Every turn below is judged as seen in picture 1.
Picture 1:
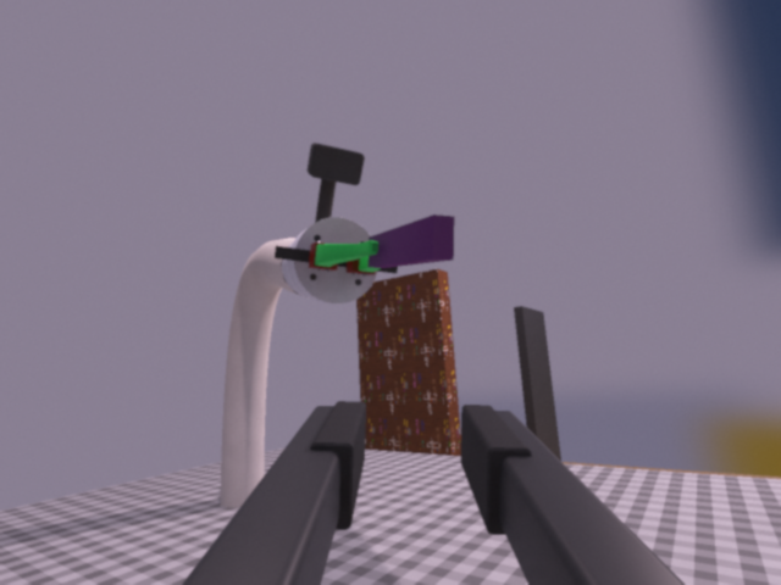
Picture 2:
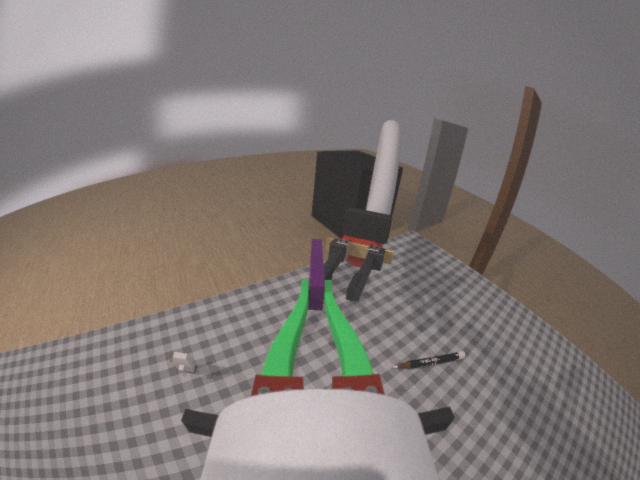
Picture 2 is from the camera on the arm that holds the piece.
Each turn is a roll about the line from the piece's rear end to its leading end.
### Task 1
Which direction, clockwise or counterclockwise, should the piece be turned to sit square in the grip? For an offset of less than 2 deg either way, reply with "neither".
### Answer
clockwise
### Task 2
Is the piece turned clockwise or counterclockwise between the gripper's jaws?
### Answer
counterclockwise
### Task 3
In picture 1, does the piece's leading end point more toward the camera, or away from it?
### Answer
toward
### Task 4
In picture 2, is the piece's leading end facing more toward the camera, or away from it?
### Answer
away
